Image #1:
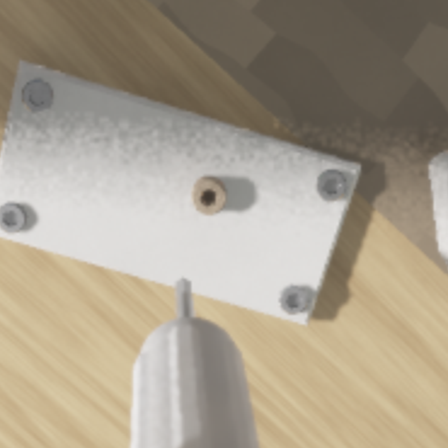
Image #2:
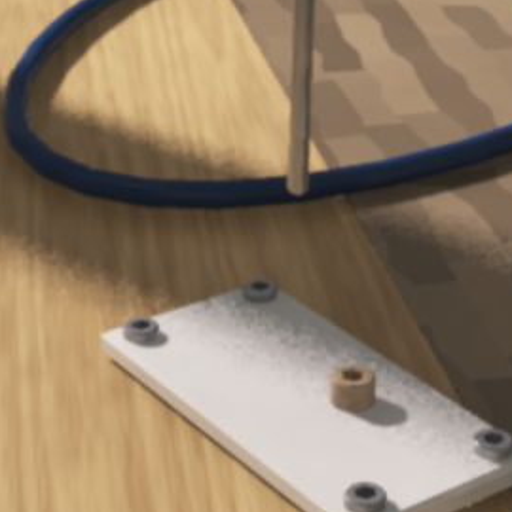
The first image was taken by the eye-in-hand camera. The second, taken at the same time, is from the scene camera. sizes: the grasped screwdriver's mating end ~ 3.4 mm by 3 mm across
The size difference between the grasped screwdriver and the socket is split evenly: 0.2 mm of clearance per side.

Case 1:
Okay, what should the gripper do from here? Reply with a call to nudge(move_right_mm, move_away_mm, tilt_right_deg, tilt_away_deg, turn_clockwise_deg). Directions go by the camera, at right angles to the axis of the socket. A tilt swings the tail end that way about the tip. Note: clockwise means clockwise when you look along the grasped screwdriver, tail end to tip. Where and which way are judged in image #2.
nudge(9.7, 4.5, -1, 2, 16)
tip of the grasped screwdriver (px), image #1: (183, 285)
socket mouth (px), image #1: (209, 198)
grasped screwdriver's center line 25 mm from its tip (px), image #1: (186, 325)
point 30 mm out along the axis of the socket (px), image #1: (209, 230)
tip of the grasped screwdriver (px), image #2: (297, 190)
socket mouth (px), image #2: (353, 374)
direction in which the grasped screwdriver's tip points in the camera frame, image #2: [-0.03, 0.92, 0.39]
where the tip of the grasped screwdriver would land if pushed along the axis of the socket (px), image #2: (296, 387)
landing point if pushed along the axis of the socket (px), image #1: (185, 240)
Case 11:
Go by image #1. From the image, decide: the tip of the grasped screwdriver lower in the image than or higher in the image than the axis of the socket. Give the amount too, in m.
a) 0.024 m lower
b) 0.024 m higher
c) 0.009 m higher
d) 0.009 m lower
d
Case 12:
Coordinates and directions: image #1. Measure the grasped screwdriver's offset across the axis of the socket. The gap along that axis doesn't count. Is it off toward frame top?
No
